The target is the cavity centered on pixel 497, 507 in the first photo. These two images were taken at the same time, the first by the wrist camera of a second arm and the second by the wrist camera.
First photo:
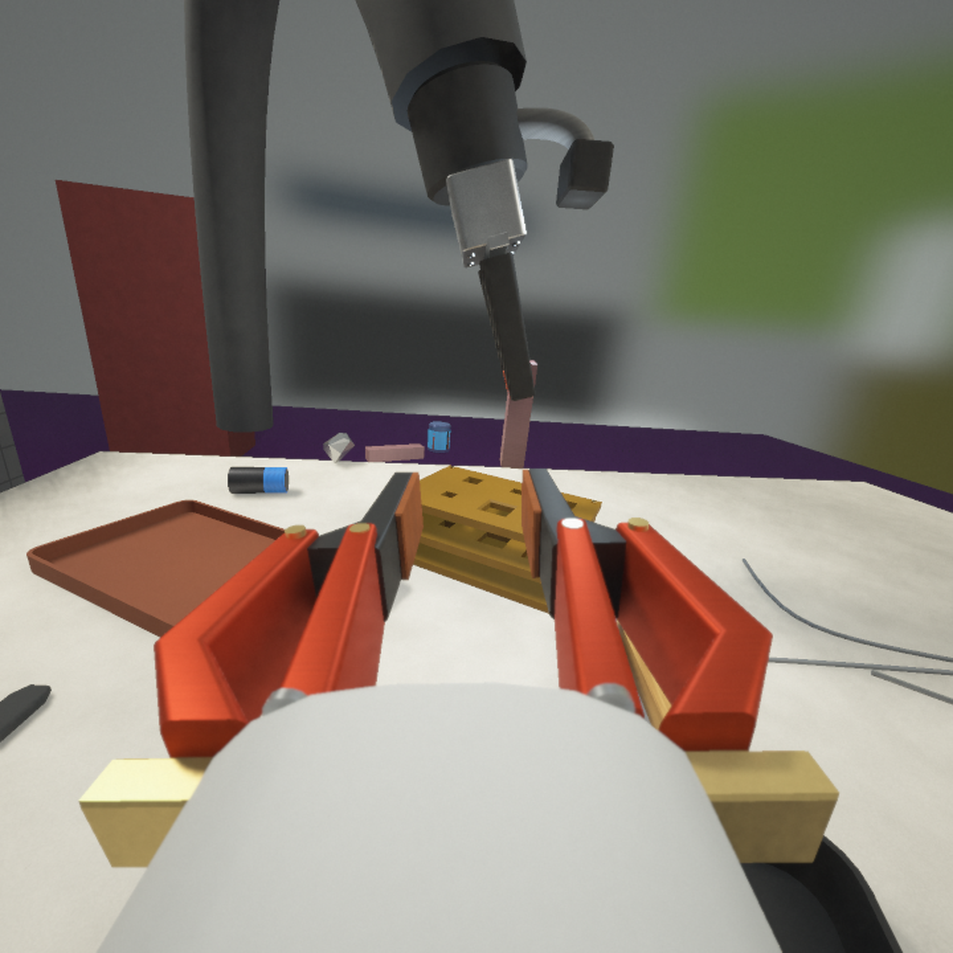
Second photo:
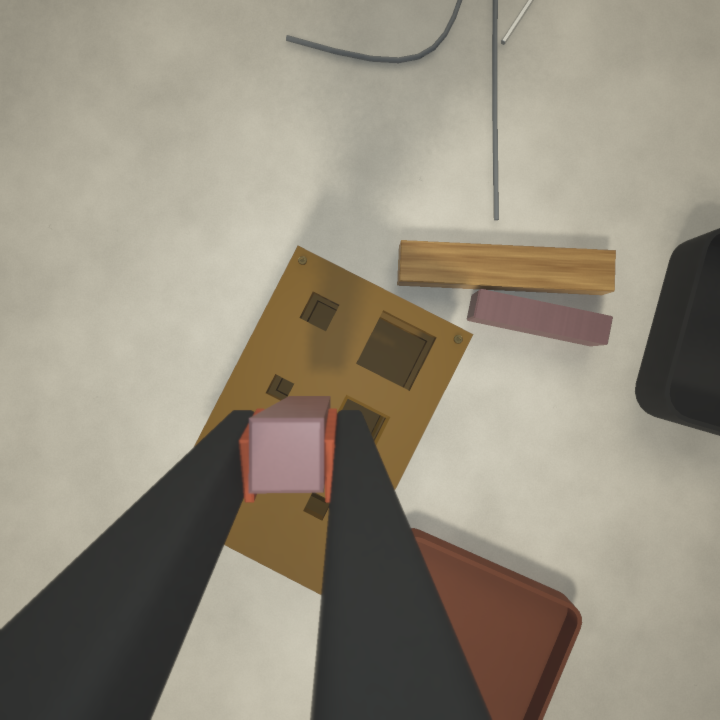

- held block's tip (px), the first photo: (511, 465)
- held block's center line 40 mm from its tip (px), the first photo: (517, 412)
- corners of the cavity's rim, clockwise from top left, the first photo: (479, 508), (490, 500), (515, 506), (504, 515)
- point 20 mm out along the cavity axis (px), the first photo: (500, 481)
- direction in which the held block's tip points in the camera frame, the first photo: [-0.09, 0.93, 0.36]
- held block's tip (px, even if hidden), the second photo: (310, 416)
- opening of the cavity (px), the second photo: (357, 427)
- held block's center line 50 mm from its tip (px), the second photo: (297, 436)
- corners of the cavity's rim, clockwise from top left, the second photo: (347, 398), (386, 418), (366, 457), (328, 437)
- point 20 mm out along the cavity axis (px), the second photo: (357, 434)
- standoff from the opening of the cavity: 27.3 mm
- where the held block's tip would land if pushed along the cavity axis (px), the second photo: (316, 409)
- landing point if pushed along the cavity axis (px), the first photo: (507, 498)

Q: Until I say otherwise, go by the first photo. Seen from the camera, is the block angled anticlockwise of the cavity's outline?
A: Yes

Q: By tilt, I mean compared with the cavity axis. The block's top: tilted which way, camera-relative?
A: Toward the camera.

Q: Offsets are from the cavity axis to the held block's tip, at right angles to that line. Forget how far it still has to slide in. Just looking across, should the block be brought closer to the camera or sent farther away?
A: closer

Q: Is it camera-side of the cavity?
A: No.

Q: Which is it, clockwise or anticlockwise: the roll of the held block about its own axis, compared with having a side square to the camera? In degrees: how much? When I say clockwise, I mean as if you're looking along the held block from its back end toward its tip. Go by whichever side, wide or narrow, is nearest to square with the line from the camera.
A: Can't tell exactly from this view: somewhere between 10° clockwise and 19° anticlockwise. A closer look or another angle would help.

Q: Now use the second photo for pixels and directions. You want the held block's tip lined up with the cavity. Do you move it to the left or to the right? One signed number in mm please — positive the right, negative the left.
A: 19.0

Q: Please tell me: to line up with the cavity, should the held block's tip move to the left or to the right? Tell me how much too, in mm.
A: right, 19.0 mm

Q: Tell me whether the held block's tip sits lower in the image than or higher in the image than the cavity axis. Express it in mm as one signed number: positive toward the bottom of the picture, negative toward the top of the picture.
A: -8.6

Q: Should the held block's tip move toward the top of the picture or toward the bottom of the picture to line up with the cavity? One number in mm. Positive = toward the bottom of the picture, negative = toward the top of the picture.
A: 8.6
